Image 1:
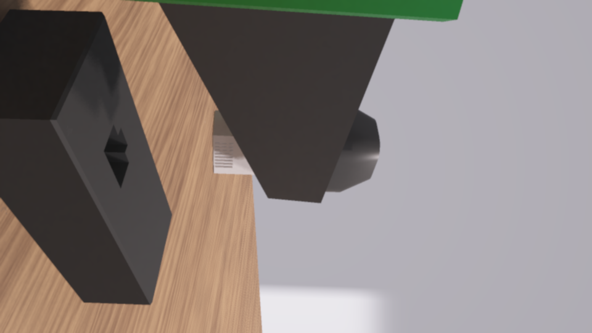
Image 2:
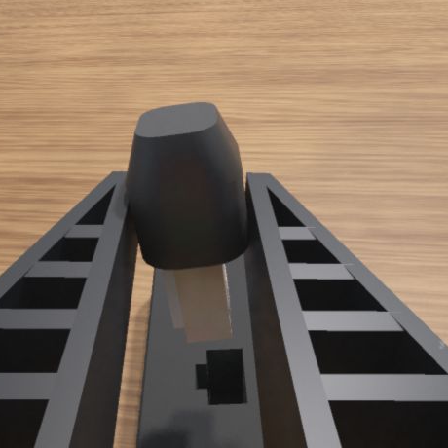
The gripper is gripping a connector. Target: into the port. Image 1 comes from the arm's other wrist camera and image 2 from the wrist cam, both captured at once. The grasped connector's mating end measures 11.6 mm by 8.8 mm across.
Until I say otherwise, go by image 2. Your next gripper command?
Tilt the connector's tail end 4° right and 6° closer to the camera, pivoting on its tip. Move the connector 2.2 mm right and 2.9 mm farther from the camera. Then slide it straight in.
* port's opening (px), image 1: [117, 157]
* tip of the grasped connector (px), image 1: [213, 142]
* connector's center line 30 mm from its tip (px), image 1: [360, 148]
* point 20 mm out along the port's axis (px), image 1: [215, 160]
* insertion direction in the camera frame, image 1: [-1.00, -0.03, 0.02]
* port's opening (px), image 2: [226, 375]
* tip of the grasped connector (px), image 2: [209, 315]
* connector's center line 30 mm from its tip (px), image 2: [179, 136]
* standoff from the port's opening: 19.6 mm
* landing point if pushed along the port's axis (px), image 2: [214, 389]
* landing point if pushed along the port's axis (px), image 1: [116, 139]
